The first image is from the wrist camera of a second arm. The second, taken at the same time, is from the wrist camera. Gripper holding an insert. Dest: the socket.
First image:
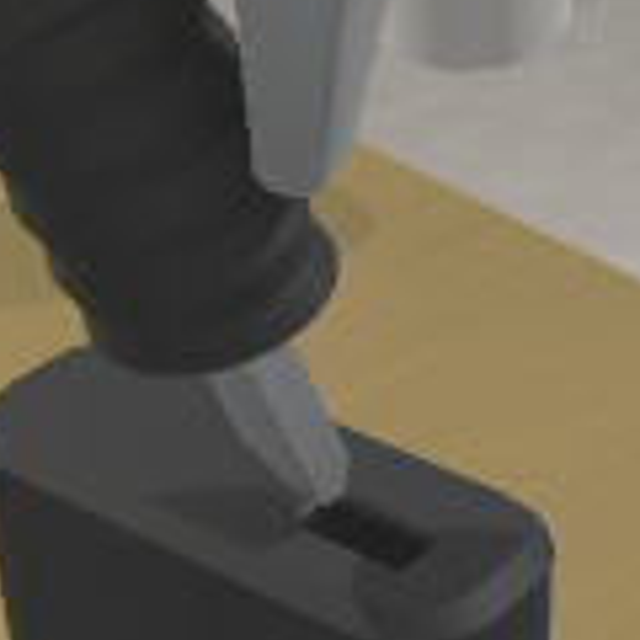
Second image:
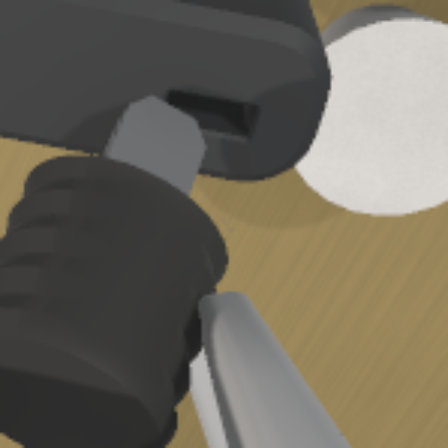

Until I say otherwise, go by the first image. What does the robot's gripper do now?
Tilt the insert's rear end 20.0 degrees right and 4.3 degrees away from the camera, pivoting on its leading end. Roll it 15.5 degrees counterclockwise, as seen from its rear end. Shift the insert 3.3 mm right and 3.2 mm toward the camera. Then slide it straight in.
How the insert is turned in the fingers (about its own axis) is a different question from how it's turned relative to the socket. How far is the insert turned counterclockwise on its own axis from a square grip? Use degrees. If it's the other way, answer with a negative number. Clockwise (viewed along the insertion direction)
-28.3
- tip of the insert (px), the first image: [315, 485]
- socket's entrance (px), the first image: [362, 530]
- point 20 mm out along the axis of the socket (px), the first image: [353, 292]
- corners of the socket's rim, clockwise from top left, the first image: [293, 519], [326, 494], [431, 540], [399, 567]
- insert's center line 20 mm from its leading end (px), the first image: [202, 275]
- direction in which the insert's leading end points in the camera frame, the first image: [0.33, 0.66, 0.68]
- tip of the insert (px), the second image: [169, 113]
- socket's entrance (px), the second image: [208, 115]
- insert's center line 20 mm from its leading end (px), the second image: [122, 234]
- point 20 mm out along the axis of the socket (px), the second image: [220, 204]
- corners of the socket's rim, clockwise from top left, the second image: [169, 92], [256, 108], [247, 139], [161, 123]
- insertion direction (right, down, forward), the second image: [0.08, -0.49, 0.87]
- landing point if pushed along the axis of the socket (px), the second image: [169, 105]
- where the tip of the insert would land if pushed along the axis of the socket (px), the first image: [316, 506]
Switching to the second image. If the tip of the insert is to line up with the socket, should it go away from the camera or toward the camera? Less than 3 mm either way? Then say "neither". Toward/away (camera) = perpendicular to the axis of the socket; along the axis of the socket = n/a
neither
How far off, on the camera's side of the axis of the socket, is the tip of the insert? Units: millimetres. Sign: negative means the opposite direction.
1.8
